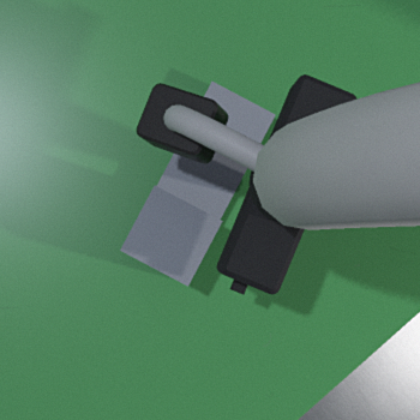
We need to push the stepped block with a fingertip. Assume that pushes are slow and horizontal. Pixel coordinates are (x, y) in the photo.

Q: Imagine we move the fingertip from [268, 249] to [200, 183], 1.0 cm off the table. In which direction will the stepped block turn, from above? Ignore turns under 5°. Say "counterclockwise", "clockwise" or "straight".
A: counterclockwise
